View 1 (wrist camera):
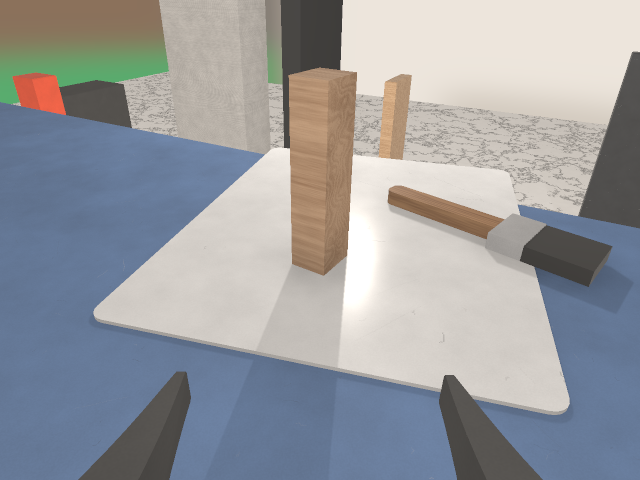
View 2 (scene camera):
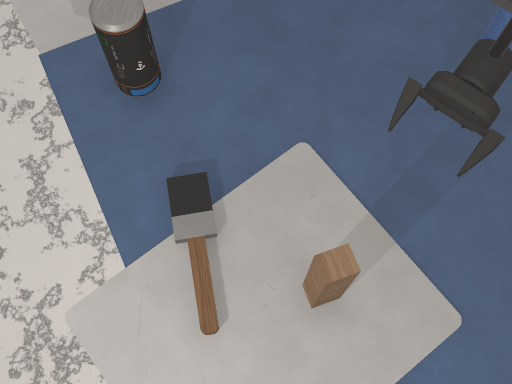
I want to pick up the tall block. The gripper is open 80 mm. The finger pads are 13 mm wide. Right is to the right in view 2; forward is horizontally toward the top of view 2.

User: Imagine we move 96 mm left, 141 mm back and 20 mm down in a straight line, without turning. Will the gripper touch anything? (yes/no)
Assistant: no
